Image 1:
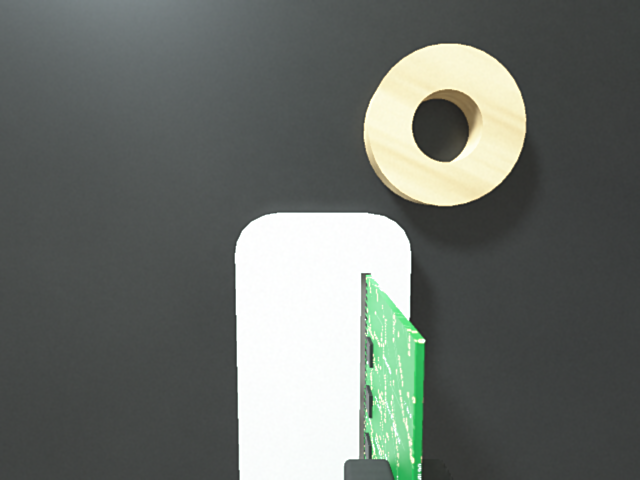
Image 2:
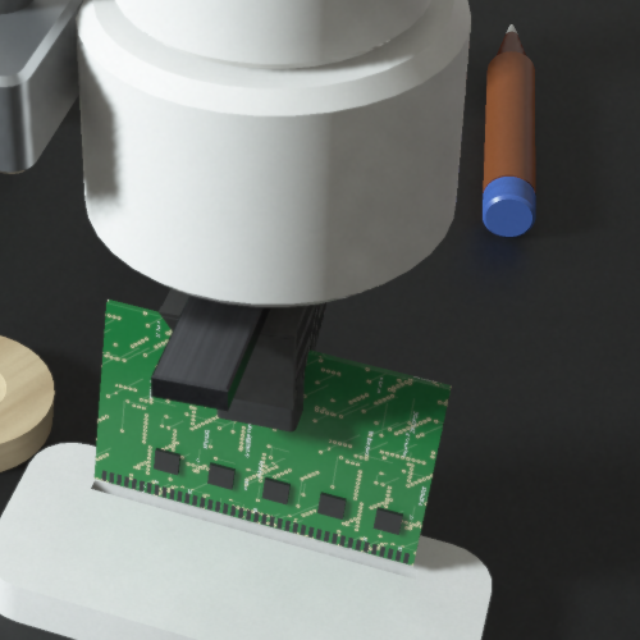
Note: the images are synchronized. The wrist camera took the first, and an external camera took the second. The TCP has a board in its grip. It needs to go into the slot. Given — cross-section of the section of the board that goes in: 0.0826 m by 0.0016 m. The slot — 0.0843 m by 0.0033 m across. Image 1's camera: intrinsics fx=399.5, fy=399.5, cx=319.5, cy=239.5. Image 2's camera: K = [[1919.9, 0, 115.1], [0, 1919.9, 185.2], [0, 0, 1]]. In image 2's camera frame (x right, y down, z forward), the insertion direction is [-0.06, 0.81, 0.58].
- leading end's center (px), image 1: (367, 407)
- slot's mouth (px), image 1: (364, 404)
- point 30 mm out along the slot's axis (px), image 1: (380, 467)
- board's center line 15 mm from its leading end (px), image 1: (374, 435)
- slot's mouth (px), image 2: (251, 528)
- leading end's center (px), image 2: (251, 520)
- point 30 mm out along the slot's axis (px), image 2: (264, 440)
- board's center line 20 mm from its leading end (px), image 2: (259, 461)
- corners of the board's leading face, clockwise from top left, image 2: (103, 477), (406, 560), (405, 564), (101, 481)
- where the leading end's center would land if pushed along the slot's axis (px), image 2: (250, 527)
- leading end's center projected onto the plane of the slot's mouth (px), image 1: (365, 403)

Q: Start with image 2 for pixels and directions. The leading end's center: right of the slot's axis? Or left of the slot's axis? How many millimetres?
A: 0.4 mm left

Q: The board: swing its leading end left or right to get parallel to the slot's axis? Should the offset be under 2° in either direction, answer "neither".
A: neither

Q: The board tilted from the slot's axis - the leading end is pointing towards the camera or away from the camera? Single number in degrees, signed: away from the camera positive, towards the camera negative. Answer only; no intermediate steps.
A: 0

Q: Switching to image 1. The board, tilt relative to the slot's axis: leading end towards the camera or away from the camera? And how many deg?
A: 0°
